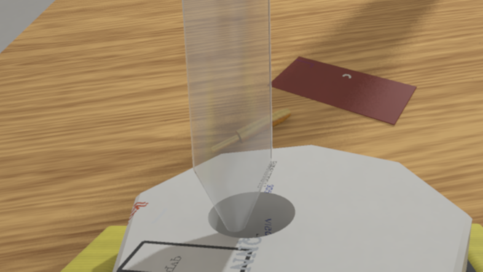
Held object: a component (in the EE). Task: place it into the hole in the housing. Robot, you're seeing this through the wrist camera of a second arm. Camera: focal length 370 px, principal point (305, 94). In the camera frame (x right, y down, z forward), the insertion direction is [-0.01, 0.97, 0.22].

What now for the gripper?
Shift the component 2.2 mm right and 4.4 mm away from the camera. Then push it straight in.
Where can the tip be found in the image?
(236, 226)
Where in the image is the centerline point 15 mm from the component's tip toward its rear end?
(231, 114)
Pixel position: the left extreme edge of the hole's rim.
(208, 216)
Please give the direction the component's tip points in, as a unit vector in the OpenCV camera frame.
[-0.01, 0.97, 0.22]
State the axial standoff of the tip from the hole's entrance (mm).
0.7
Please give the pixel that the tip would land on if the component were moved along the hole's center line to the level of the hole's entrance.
(236, 231)
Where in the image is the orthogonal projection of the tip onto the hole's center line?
(252, 207)
